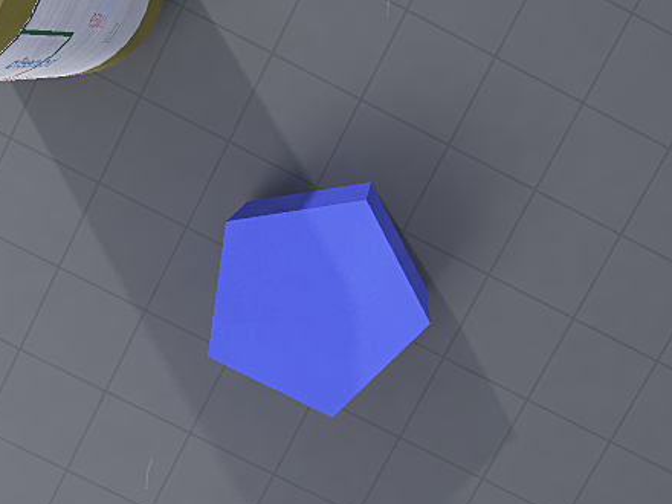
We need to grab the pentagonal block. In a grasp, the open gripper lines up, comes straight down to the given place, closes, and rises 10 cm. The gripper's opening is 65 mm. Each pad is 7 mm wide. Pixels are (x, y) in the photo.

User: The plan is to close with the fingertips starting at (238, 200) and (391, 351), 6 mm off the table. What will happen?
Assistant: It's held firmly, and lifts cleanly.
